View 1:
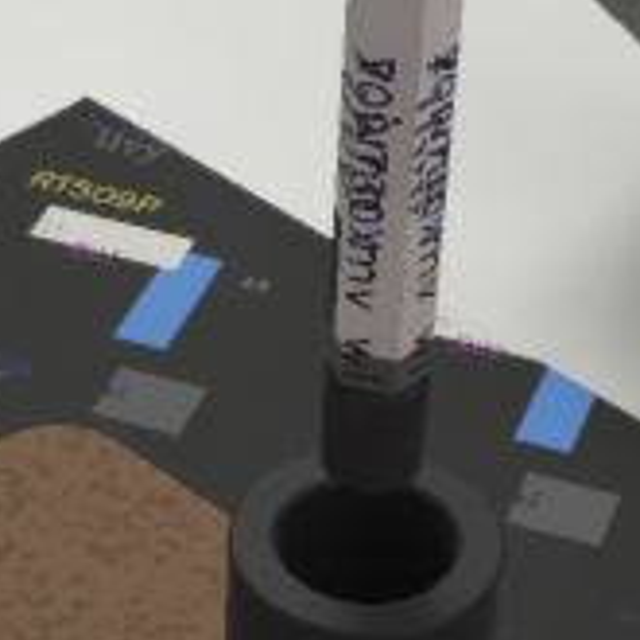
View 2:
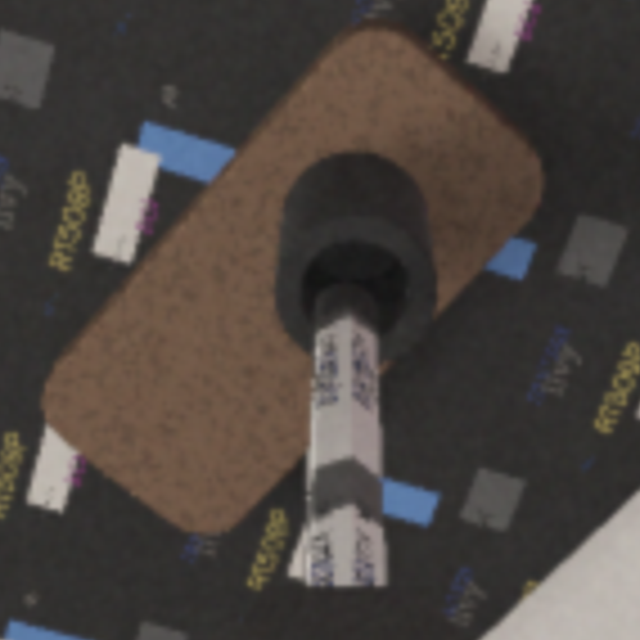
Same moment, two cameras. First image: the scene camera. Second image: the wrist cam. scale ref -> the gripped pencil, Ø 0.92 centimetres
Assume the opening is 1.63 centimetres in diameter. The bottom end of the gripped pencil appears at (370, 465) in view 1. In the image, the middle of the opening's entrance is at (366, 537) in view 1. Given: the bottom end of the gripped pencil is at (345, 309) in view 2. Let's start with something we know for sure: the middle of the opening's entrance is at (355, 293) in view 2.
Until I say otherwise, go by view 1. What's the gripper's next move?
It's lined up and straight, so guide it straight in.
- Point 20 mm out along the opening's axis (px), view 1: (377, 361)
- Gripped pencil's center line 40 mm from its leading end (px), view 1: (398, 80)
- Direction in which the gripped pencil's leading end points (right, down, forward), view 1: [-0.05, 0.77, 0.63]
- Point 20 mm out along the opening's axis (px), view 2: (356, 341)
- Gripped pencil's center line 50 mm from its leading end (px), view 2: (344, 448)
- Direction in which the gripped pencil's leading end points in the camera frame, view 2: [0.00, -0.45, 0.89]
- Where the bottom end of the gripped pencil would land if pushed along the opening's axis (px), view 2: (345, 293)
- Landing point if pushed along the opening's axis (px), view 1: (367, 525)
